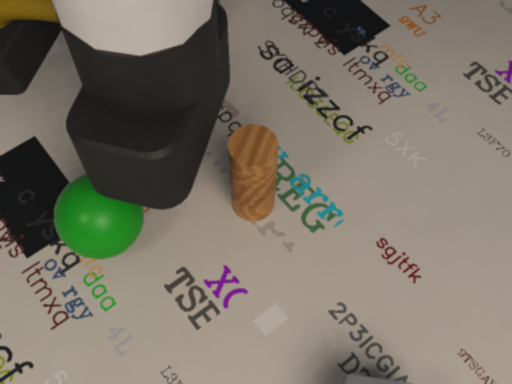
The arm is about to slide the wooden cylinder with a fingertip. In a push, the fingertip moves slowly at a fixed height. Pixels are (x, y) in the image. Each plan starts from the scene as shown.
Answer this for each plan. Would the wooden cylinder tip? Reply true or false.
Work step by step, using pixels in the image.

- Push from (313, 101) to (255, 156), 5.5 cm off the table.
Center of mass: (253, 175)
The push is 5.5 cm up, and the edge of the base is 1.4 cm past the center of mass.
Tipping takes table friction over about 0.3, and most tables have more.
Answer: true

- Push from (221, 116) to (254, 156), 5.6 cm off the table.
Center of mass: (253, 175)
The push is 5.6 cm up, and the edge of the base is 1.4 cm past the center of mass.
Tipping takes table friction over about 0.2, and most tables have more.
Answer: true
